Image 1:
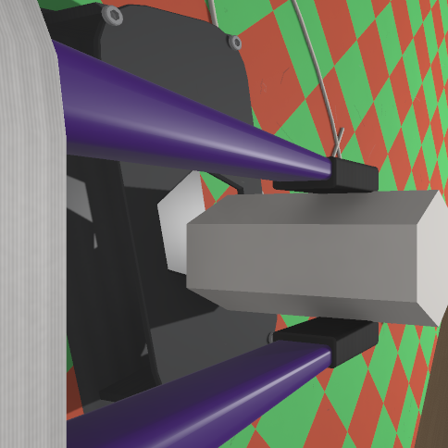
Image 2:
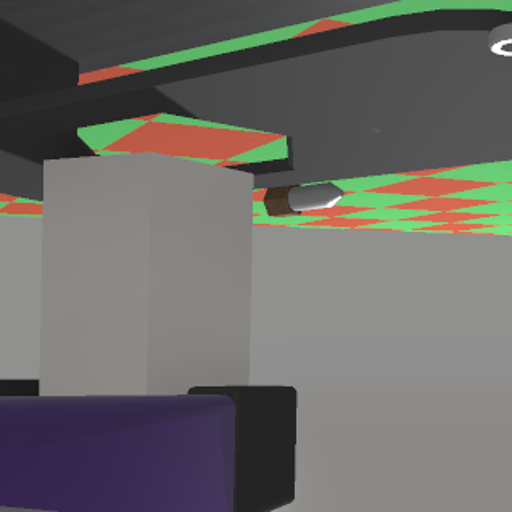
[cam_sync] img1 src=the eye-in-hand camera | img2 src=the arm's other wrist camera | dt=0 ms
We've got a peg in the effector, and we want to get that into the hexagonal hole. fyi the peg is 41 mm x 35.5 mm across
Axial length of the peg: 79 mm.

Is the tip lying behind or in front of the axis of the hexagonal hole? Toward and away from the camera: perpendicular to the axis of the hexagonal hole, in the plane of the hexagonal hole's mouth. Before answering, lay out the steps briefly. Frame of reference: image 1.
Image 1: tip at (227, 252), hexagonal hole at (209, 225)
Image 2: tip at (150, 180), hexagonal hole at (183, 152)
Let g be the gap along the axis, d the offset away from image 1's camera, and s the offset downward in image 1
s ≈ 9.3 mm
In image 1 it looks 6.0 mm out along the axis: 0.71 g + 0.71 d - 0.03 s = 6.0
In image 2 it looks 5.3 mm out along the axis: 0.97 g + 0.23 d + 0.11 s = 5.3
Solving: g = 3.0 mm, d = 5.8 mm
=> Behind
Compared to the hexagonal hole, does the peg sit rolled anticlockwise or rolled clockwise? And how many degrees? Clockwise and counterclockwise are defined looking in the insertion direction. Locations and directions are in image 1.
Clockwise, 11°
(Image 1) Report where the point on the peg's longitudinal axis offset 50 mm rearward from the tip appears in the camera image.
(352, 255)
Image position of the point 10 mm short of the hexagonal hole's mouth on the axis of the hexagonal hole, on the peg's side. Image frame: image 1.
(232, 225)
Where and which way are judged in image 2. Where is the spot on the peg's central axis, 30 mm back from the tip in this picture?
(147, 343)
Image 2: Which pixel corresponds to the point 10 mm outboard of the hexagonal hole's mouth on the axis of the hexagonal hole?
(182, 210)
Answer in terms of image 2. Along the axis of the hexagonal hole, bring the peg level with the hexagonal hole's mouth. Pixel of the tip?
(150, 163)
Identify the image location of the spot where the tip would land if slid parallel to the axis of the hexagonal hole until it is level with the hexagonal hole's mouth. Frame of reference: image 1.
(220, 252)
